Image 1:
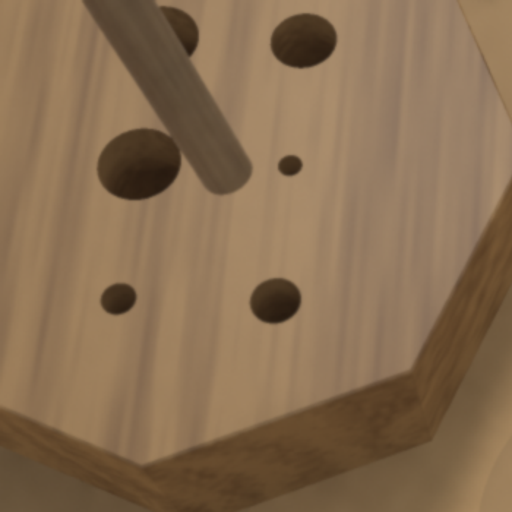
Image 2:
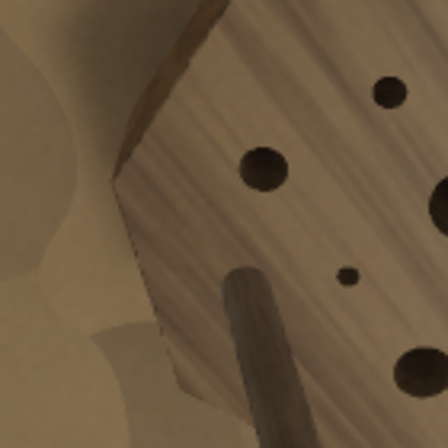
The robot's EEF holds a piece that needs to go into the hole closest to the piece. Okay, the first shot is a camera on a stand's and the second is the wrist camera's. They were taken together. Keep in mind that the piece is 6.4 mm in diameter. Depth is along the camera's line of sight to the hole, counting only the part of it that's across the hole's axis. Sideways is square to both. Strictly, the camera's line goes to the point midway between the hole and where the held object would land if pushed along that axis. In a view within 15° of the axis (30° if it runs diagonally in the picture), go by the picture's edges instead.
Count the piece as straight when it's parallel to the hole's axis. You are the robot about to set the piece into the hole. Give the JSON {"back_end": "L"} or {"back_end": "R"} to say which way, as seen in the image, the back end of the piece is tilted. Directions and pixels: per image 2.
{"back_end": "R"}

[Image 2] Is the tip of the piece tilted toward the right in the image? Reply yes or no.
no

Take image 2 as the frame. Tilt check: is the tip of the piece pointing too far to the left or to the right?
left

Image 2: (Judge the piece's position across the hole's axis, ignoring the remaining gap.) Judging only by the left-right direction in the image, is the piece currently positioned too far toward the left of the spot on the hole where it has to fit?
Yes

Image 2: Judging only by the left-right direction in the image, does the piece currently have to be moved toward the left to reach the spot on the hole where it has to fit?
No

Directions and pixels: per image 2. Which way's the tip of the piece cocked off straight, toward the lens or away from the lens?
Away

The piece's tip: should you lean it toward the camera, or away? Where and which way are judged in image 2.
toward
